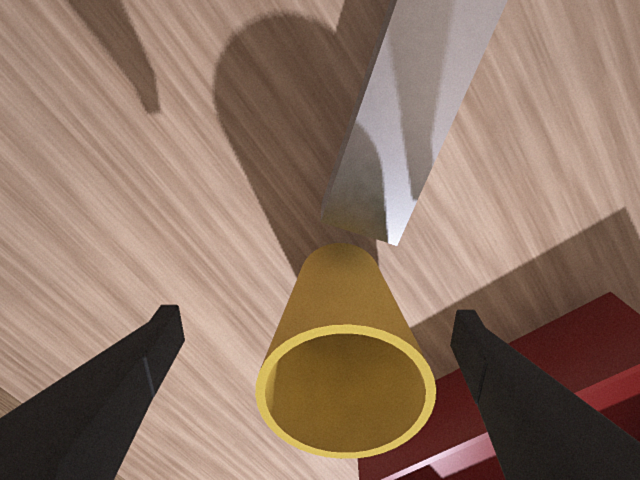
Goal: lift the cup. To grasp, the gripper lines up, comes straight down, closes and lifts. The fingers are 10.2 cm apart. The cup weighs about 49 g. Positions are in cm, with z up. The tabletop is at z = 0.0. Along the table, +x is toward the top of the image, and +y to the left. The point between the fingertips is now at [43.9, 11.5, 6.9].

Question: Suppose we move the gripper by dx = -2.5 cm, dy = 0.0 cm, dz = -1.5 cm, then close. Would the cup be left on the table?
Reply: No.

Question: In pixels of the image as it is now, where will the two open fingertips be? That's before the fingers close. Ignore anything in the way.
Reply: [204, 348] and [434, 352]

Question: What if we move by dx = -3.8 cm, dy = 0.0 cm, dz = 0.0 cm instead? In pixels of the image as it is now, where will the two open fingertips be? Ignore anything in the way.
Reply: [196, 397] and [439, 403]

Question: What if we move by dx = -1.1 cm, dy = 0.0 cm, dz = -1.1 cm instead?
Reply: [196, 329] and [440, 333]

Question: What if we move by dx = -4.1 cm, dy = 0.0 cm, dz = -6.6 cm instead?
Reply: [233, 311] and [408, 314]

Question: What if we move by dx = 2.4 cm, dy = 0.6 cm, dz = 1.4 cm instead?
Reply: [138, 289] and [458, 294]
